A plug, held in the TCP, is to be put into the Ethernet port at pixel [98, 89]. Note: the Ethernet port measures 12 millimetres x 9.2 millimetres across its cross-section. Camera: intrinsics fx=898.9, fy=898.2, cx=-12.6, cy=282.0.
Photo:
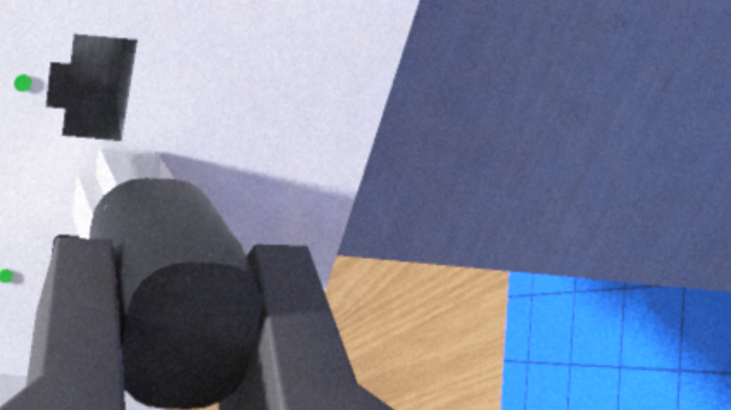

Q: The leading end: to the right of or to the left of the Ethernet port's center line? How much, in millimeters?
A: 1 mm right

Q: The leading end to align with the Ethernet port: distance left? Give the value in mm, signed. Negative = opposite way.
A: 1

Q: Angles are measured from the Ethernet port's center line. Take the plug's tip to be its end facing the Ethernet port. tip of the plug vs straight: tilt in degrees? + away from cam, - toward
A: +4.1°

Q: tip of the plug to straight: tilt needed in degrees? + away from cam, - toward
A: -4.1°

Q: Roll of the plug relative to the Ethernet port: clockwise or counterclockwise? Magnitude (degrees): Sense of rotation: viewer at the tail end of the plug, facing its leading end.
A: 0.4 degrees counterclockwise

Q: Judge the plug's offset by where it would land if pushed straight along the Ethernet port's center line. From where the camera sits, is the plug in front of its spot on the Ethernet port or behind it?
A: behind

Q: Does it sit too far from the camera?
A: Yes.

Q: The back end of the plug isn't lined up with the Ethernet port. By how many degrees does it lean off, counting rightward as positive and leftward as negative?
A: +7.6°

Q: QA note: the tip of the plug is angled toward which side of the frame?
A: Left

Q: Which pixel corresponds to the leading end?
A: (120, 195)

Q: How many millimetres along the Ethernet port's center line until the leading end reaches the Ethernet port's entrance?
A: 1 mm

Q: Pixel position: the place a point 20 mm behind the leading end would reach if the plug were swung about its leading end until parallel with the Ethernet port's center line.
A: (131, 288)

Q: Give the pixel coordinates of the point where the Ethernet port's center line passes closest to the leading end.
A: (98, 92)
